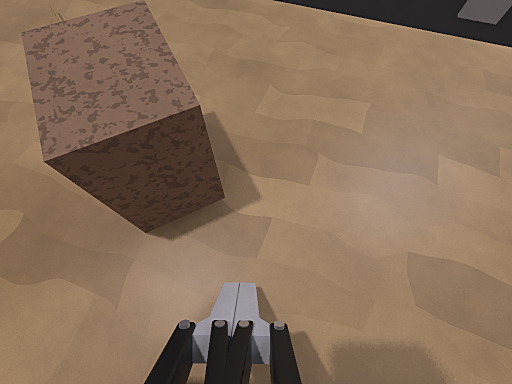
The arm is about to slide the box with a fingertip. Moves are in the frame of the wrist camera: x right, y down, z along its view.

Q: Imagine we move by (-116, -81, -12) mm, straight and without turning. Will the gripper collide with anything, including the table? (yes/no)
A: yes

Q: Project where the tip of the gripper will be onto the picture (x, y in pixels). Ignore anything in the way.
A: (33, 159)

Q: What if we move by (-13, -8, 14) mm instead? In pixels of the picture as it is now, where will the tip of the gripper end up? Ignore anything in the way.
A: (220, 272)
